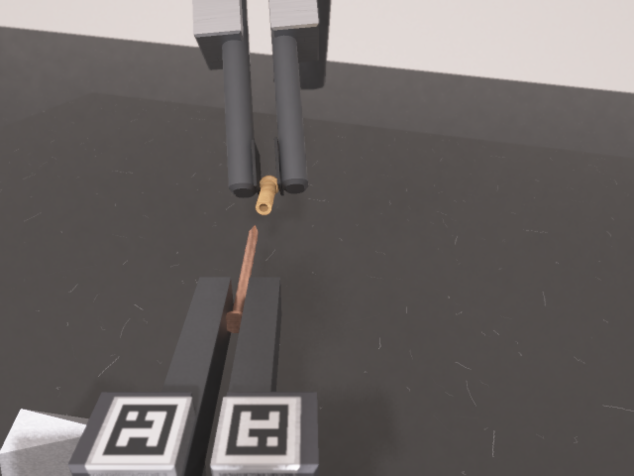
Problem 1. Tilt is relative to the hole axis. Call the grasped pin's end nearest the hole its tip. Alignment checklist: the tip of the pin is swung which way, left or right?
left
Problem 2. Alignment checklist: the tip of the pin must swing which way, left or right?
right
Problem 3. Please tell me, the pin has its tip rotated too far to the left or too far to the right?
Too far to the left.
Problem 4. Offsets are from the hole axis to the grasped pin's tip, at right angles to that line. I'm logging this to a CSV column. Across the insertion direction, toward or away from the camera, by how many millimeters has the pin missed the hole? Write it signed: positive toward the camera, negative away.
-3.7
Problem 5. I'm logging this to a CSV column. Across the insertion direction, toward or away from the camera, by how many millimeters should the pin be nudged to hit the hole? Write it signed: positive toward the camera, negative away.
3.7
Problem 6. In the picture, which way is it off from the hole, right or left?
left
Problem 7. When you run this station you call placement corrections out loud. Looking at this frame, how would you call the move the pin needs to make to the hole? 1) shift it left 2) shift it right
2
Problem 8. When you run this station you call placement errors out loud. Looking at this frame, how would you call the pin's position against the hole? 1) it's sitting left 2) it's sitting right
1
